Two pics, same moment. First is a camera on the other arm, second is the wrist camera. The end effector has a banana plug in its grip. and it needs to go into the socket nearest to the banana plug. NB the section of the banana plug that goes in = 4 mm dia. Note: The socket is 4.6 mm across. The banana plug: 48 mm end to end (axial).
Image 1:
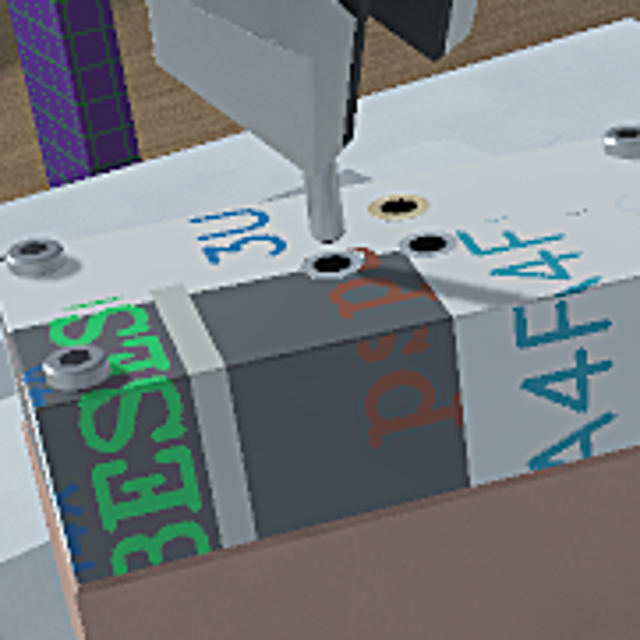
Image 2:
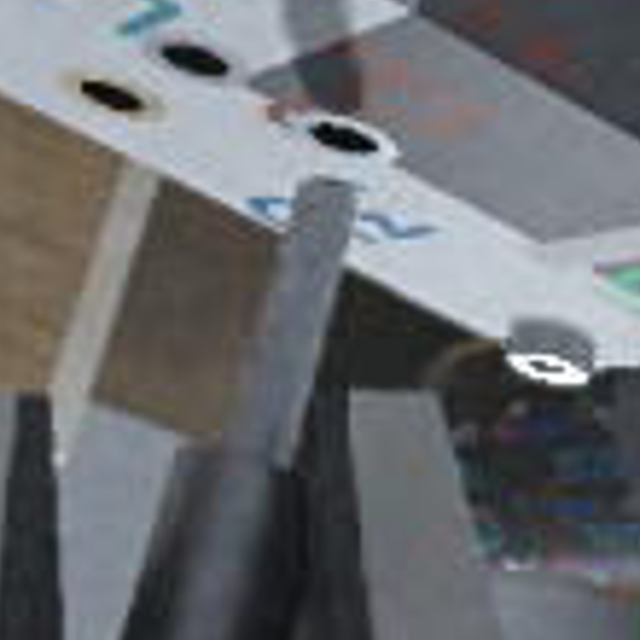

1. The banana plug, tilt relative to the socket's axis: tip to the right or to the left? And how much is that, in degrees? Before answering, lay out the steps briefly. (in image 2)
Tip at [330, 185]
20 mm back along its center line: [242, 508]
If it were straight, that would be at [244, 508]
The difference has a component of 2.0 px to the left
At about 17.68 px/mm, that's 2.0 / 17.68 = 0.1 mm
Its rear end leans asin(0.1 / 20) = 0° that way
Answer: 0°

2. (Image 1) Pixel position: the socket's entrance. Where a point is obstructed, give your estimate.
[332, 264]

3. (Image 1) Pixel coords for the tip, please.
[328, 238]

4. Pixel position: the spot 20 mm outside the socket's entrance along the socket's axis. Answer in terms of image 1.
[309, 99]

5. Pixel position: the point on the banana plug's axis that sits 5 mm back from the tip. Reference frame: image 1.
[323, 198]

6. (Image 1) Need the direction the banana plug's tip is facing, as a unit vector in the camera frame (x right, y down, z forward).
[0.02, 0.82, 0.57]

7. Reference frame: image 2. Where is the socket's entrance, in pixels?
[343, 138]

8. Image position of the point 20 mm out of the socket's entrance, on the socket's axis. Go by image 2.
[260, 451]

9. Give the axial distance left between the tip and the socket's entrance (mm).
3.3 mm

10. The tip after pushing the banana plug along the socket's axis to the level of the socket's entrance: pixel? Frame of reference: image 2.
[343, 138]

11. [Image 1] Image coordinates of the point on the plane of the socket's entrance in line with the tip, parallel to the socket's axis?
[332, 264]
